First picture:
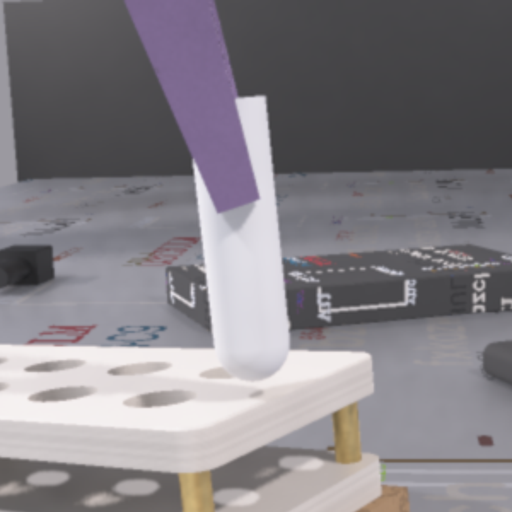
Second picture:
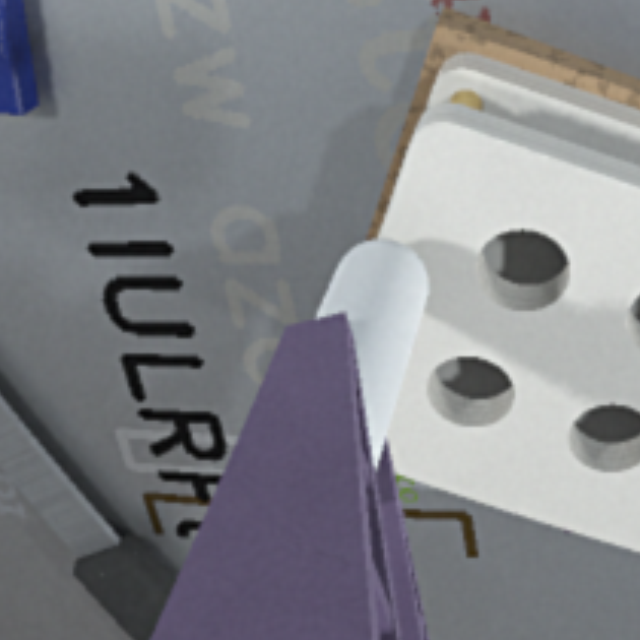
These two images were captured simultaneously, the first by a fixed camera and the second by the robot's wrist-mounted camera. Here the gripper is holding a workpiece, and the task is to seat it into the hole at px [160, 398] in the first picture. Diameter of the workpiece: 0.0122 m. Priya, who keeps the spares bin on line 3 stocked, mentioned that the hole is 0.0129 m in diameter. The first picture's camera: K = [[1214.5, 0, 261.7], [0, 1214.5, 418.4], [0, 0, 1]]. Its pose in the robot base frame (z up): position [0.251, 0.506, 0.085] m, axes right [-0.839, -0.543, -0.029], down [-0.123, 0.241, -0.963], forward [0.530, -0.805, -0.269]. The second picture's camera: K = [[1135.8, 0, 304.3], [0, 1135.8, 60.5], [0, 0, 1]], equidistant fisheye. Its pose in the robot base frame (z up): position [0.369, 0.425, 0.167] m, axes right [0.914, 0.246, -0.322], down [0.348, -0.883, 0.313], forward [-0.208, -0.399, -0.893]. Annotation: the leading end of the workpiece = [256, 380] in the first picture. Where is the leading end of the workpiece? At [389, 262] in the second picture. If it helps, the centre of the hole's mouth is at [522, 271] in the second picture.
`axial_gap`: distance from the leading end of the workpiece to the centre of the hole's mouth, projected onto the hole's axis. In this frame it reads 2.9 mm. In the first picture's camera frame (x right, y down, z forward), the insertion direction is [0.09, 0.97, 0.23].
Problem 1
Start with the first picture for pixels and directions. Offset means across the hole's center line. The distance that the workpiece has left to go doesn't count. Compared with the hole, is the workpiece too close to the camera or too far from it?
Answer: Too close
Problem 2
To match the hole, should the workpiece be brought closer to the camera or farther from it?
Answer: Farther
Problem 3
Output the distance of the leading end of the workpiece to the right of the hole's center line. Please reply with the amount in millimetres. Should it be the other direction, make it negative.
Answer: 16.2
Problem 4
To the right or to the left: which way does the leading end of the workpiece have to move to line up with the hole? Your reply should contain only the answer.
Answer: left
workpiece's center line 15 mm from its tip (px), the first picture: [246, 289]
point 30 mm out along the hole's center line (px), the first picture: [139, 220]
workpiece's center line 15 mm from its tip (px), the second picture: [367, 322]
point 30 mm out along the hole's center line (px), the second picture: [499, 405]
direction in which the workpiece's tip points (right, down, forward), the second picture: [0.24, -0.34, 0.91]
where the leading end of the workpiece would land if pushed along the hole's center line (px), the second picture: [393, 252]
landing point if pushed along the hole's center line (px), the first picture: [257, 397]
